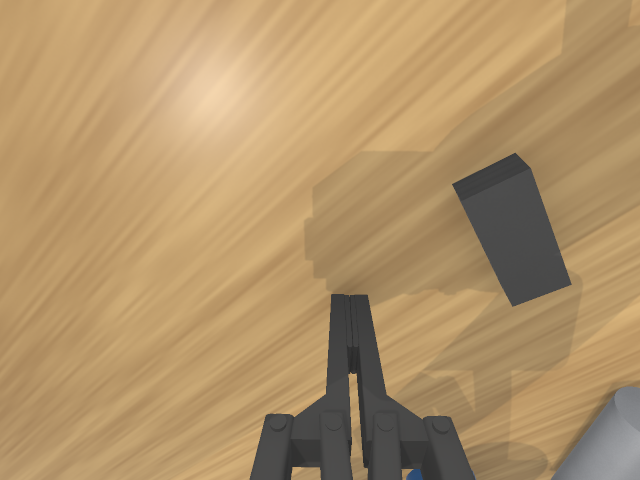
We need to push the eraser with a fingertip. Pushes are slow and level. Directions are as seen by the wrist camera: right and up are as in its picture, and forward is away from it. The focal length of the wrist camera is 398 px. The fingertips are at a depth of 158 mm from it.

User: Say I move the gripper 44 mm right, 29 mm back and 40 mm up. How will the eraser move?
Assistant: It slides, and turns clockwise by about 30° (seen from above).
